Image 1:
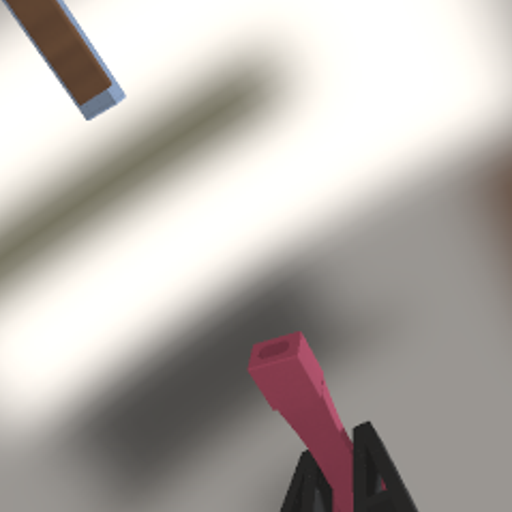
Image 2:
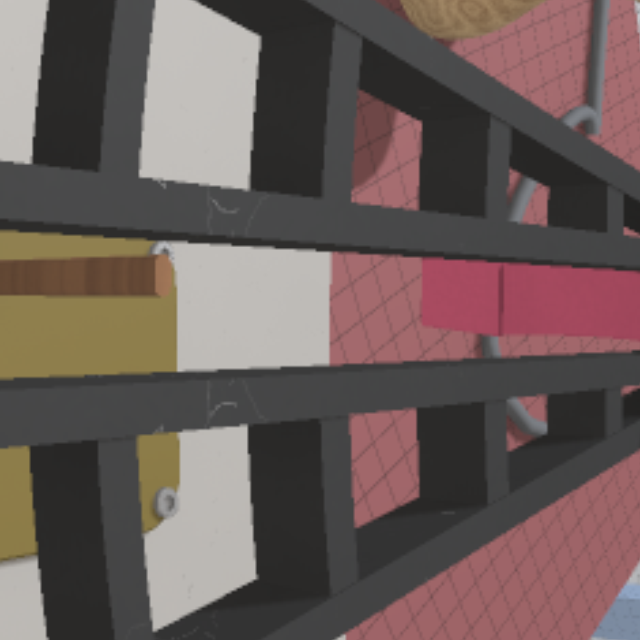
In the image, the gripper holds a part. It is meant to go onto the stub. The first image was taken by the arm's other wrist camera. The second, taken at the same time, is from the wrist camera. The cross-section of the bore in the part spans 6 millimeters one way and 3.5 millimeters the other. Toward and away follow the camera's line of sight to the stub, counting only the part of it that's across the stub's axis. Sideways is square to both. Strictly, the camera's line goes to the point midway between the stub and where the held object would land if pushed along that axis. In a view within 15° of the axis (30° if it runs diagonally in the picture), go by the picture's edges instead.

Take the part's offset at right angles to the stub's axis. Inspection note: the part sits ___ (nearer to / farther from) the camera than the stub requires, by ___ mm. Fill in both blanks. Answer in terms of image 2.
Farther from, 3 mm
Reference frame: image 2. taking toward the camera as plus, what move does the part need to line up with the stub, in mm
+3 mm
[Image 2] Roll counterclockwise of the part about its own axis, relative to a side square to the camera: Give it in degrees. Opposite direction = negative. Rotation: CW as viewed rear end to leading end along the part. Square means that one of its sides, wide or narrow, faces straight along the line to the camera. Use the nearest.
12
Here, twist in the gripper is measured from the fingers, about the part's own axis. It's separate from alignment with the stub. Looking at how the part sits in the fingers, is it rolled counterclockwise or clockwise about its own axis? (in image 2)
Counterclockwise
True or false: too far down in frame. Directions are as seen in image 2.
True
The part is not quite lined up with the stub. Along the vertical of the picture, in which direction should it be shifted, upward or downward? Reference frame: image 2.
Upward
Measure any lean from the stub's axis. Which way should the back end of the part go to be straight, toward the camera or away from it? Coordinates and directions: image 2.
Toward the camera, by 8°.
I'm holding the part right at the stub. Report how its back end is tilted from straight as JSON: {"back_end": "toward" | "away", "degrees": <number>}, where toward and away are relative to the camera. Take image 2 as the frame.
{"back_end": "away", "degrees": 8}
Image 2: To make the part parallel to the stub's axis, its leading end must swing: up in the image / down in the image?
Down
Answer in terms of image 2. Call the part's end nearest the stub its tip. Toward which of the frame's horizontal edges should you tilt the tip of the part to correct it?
Toward the bottom edge
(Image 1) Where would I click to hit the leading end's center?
[273, 349]
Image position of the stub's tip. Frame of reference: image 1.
[96, 95]
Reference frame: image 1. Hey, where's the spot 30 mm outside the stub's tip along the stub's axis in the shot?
[218, 273]
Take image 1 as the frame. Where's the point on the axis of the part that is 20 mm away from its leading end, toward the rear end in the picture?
[319, 426]
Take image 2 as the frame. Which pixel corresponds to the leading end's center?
[435, 279]
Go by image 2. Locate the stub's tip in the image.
[163, 275]
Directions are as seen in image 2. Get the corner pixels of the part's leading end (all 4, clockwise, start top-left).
[421, 240], [451, 232], [450, 314], [420, 326]
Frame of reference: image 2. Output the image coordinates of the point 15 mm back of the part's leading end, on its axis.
[549, 293]
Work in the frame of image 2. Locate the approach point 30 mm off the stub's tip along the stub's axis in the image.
[310, 273]
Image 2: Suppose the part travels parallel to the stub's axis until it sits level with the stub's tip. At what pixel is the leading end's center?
[180, 281]
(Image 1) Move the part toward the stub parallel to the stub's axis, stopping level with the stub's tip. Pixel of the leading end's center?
[98, 92]
